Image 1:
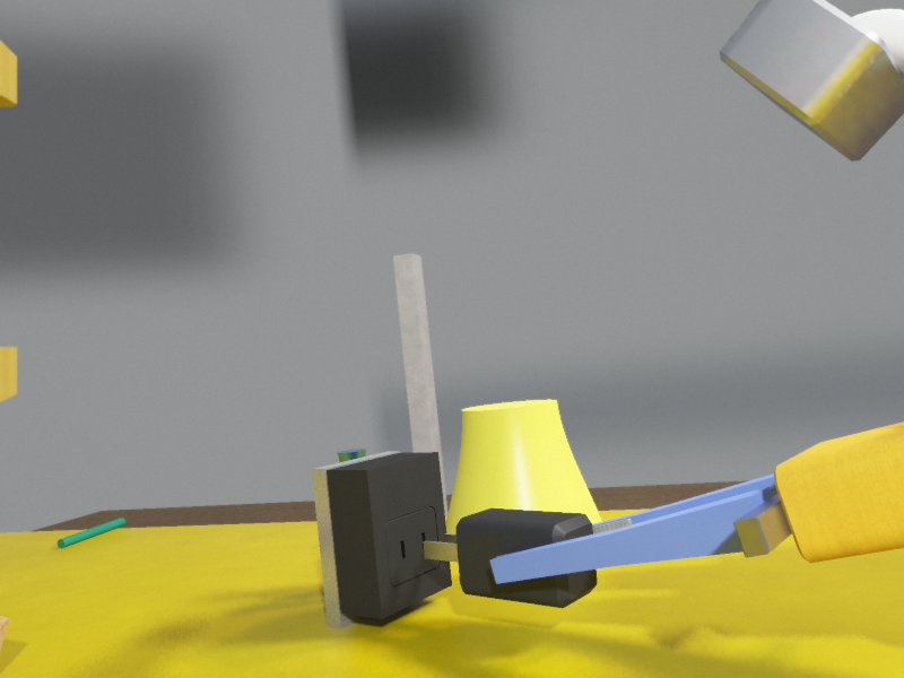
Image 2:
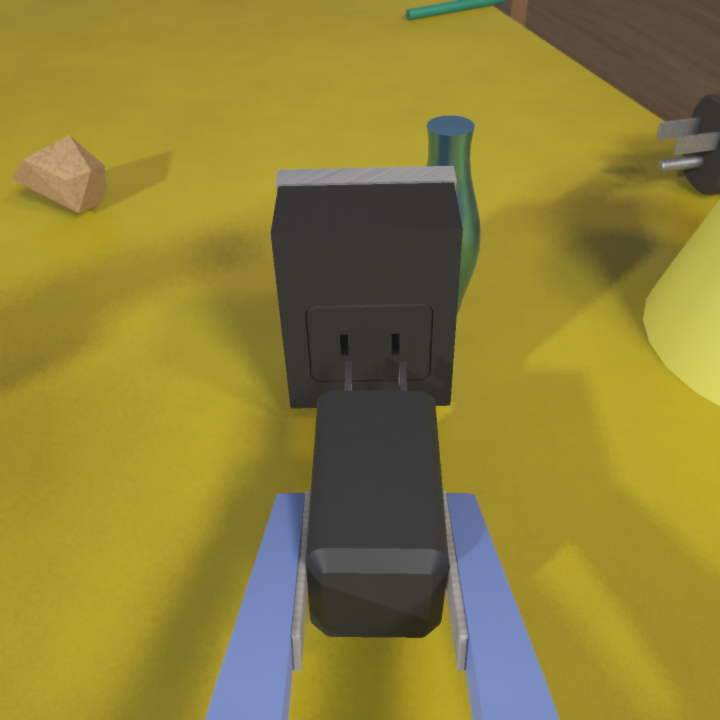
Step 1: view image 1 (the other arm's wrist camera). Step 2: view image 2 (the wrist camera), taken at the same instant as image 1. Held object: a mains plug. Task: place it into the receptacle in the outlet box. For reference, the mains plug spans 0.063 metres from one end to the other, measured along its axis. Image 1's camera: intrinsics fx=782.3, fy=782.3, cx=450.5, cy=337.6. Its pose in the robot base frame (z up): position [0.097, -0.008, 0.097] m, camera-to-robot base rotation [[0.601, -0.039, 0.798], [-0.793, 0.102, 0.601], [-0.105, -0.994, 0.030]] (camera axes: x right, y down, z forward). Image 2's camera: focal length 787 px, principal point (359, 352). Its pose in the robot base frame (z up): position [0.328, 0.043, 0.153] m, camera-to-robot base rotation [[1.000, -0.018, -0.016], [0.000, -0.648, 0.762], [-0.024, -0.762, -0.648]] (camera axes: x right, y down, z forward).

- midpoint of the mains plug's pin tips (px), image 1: (435, 545)
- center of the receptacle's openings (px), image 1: (413, 545)
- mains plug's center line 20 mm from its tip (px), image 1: (477, 549)
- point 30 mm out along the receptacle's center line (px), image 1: (476, 550)
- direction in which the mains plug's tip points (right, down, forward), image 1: [-0.79, 0.08, 0.61]
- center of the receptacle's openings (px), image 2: (369, 344)
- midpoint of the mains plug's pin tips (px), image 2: (375, 370)
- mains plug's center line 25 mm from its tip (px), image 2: (375, 448)
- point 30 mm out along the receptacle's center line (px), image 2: (371, 432)
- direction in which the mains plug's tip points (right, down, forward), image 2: [0.01, -0.66, 0.75]
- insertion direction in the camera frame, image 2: [0.00, -0.65, 0.76]
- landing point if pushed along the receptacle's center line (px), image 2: (374, 344)
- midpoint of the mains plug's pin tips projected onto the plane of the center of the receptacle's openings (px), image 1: (415, 544)

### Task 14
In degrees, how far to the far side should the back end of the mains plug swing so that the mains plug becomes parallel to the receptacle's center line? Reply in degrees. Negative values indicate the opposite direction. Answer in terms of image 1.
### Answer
0

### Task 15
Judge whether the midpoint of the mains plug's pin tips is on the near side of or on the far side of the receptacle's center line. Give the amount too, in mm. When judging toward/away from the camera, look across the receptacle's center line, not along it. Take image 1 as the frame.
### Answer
far side, 1.2 mm

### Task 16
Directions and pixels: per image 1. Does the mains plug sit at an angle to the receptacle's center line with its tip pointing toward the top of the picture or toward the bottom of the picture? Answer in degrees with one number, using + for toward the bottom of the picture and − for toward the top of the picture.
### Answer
-1

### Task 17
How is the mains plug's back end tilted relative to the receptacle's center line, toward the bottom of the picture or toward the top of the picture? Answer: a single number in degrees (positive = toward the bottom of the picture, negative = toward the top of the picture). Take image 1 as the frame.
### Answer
1

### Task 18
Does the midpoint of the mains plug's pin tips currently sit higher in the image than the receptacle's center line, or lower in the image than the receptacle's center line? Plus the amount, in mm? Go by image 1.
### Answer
higher, 0.5 mm

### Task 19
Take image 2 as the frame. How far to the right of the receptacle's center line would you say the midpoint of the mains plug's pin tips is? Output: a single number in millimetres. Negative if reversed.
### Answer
1.3

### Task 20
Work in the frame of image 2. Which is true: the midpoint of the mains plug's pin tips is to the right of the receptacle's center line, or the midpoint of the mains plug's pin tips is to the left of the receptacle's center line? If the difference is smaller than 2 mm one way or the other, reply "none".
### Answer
none

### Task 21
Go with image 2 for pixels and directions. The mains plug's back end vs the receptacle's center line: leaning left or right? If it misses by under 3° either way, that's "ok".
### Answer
ok
